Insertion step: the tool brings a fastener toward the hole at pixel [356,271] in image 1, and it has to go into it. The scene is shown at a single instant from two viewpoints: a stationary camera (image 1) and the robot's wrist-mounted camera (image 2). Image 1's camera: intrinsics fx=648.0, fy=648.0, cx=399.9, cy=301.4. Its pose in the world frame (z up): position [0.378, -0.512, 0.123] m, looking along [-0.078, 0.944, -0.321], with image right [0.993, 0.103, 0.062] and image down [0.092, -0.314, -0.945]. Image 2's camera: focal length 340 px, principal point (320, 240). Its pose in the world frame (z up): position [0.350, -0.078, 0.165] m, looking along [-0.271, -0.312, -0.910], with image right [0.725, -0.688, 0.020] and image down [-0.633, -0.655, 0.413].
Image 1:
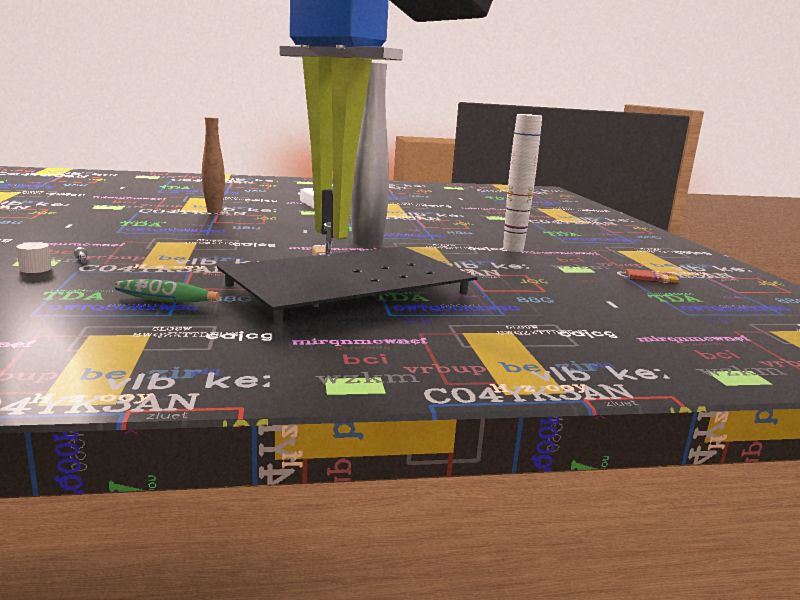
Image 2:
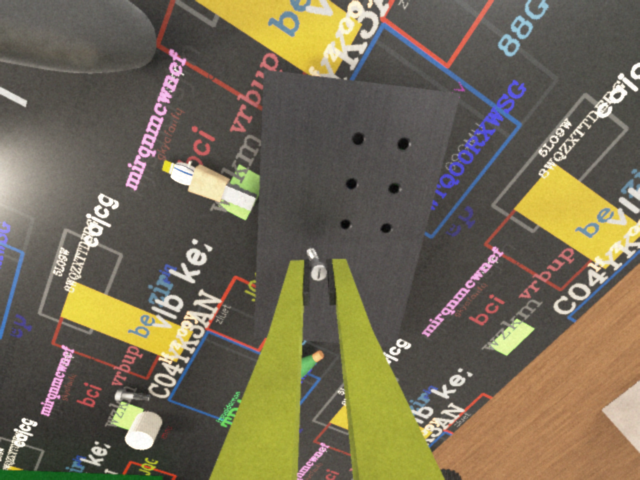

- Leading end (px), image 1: (327, 254)
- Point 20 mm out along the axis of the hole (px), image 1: (358, 239)
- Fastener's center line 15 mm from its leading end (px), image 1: (330, 231)
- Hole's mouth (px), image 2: (345, 225)
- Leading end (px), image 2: (311, 251)
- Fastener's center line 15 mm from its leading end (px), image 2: (317, 267)
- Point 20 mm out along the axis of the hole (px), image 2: (349, 242)
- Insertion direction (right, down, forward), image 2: [-0.02, -0.41, 0.91]
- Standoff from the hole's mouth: 7.9 mm
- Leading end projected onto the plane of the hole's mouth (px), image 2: (311, 244)
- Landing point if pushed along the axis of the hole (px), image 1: (327, 266)

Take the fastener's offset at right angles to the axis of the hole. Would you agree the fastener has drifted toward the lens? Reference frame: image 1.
No

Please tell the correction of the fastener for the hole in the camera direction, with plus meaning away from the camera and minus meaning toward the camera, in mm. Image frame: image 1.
-7.5 mm

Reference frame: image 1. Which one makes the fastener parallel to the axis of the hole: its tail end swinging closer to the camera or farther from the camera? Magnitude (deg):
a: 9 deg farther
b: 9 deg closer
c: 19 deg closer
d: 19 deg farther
a

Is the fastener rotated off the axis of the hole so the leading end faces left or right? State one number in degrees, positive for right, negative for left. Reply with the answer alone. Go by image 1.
-4

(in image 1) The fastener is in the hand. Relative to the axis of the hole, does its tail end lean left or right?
Right
